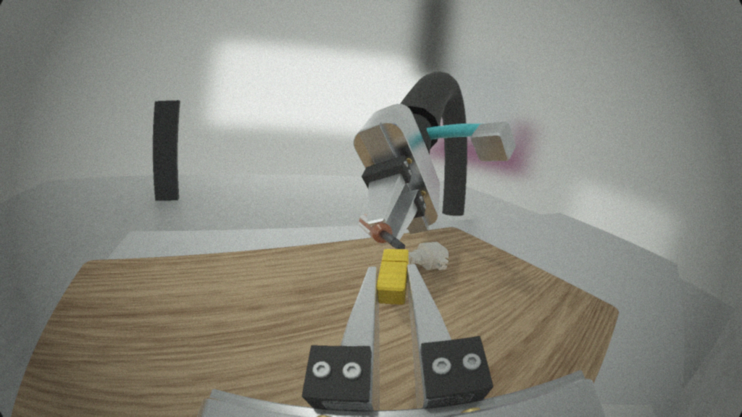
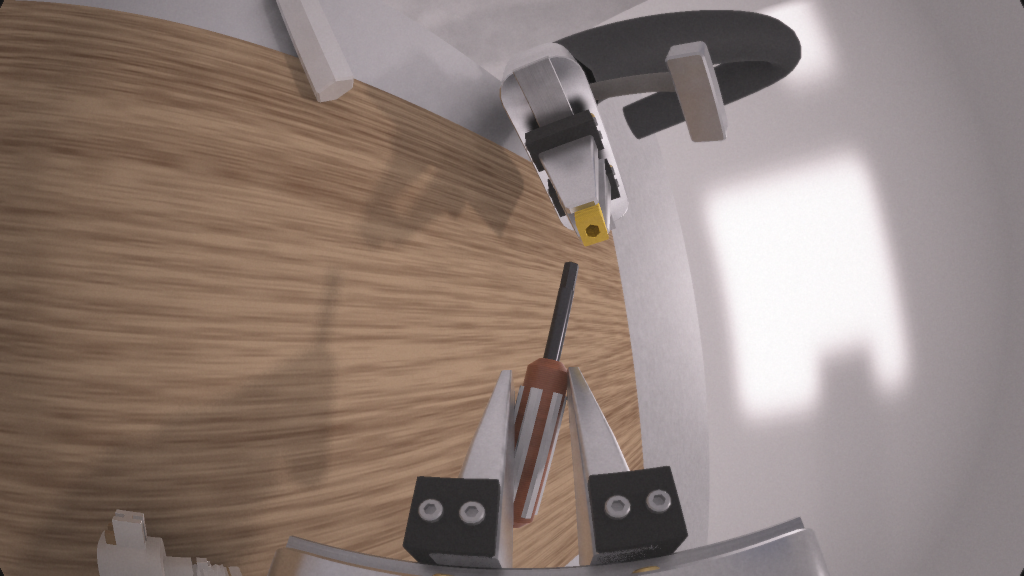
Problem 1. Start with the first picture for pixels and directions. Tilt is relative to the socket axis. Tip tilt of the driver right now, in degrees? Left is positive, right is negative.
-21.3°
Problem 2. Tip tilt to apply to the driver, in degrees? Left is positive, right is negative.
+21.3°
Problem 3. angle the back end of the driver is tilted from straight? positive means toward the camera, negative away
-27.1°
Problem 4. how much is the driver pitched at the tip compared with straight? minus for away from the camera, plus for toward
+27.1°
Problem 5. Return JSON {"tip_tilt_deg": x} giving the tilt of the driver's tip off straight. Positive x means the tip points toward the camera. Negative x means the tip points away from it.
{"tip_tilt_deg": 27.1}
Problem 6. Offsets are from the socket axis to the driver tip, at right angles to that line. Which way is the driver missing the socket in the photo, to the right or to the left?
It's missing it to the right.
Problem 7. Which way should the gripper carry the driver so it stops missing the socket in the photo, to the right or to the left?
It should carry it to the left.
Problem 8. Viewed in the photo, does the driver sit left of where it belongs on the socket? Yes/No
No
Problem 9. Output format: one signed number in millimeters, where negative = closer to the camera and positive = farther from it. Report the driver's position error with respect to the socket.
9.1
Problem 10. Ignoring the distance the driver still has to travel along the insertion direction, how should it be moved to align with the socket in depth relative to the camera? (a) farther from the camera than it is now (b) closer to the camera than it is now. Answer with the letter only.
b
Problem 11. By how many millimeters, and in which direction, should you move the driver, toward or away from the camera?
9.1 mm toward the camera
